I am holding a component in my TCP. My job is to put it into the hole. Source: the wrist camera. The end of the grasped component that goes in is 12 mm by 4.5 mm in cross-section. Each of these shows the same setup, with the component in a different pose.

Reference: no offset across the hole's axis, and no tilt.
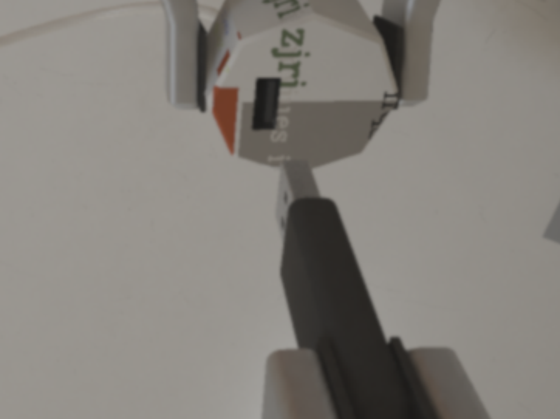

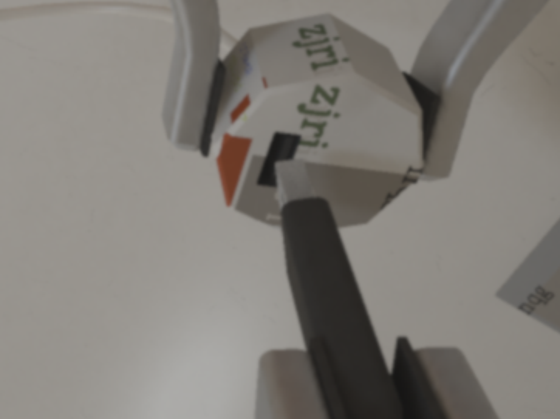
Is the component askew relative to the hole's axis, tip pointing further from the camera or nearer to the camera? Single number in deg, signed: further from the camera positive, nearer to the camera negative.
3

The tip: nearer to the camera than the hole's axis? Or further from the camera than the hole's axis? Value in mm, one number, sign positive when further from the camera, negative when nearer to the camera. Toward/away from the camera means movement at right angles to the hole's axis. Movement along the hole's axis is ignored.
1.2
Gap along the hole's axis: 5.8 mm

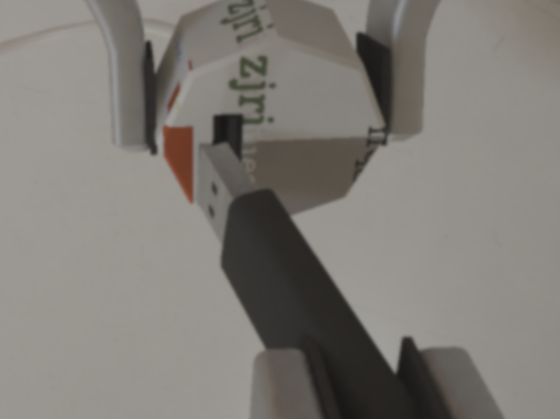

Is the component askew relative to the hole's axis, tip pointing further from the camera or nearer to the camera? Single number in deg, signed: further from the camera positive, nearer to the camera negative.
-13

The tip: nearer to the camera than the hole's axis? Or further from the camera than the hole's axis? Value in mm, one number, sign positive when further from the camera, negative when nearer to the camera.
1.4
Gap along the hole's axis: 4.0 mm

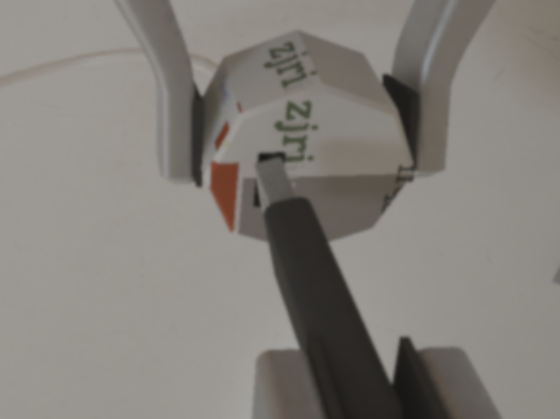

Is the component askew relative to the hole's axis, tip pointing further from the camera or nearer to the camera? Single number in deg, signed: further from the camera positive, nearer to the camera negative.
-1

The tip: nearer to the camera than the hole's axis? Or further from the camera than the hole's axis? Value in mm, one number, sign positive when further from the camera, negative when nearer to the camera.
-4.3
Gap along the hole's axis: 6.7 mm

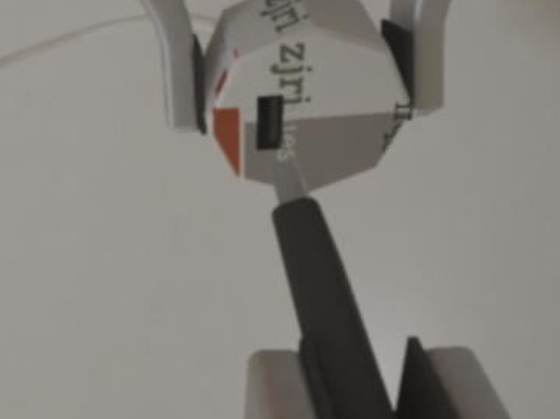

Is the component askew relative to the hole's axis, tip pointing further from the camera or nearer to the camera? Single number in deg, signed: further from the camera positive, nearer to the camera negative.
0

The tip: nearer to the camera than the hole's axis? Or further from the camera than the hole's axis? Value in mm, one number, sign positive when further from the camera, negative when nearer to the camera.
1.5
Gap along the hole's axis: 16.1 mm

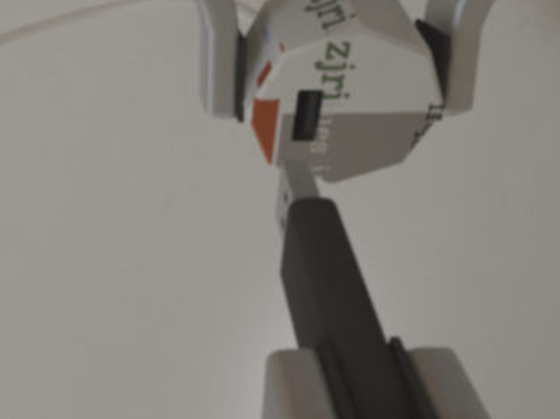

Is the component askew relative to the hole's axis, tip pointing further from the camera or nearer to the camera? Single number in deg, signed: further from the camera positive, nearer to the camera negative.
3

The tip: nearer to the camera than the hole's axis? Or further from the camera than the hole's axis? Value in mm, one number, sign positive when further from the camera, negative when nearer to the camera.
-3.0
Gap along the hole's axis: 20.1 mm

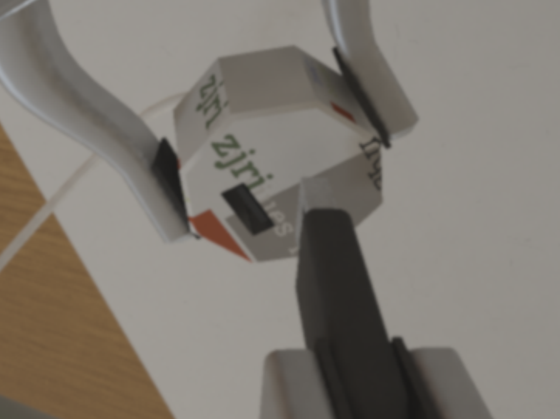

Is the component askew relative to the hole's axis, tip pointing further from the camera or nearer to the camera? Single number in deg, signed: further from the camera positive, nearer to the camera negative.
7

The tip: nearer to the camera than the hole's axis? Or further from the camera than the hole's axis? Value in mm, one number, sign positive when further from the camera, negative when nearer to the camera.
-3.2
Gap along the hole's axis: 6.3 mm
